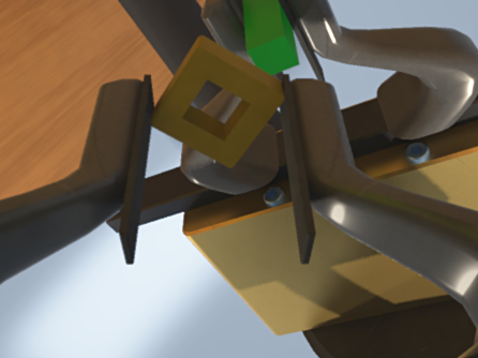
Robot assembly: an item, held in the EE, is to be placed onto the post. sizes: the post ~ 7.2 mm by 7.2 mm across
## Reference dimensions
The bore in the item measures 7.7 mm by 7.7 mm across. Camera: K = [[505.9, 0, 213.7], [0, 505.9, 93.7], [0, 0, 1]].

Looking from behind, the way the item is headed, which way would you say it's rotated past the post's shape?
Counterclockwise.
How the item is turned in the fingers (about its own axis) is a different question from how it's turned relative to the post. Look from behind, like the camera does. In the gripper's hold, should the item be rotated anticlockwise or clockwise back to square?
It should be rotated anticlockwise by 32 degrees.
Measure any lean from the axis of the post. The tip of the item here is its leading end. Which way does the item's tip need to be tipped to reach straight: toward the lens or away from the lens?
Toward the lens, by 16°.
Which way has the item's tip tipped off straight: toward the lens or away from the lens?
Away from the lens, by 16°.
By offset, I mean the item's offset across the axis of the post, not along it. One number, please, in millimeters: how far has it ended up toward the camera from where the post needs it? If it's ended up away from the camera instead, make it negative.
+1.4 mm
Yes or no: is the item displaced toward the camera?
Yes
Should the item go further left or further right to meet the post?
right
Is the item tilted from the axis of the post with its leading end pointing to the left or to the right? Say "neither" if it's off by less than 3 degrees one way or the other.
neither
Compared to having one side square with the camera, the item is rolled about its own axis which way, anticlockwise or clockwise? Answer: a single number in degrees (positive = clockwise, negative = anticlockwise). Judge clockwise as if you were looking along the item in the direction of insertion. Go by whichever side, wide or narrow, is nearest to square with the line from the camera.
+28
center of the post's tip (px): (273, 57)
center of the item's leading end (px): (217, 95)
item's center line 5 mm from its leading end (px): (216, 109)
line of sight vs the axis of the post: 38 degrees
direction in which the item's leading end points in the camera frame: [0.03, -0.44, 0.90]
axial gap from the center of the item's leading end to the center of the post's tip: 10.4 mm
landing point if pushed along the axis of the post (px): (216, 55)
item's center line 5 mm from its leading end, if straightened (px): (217, 116)
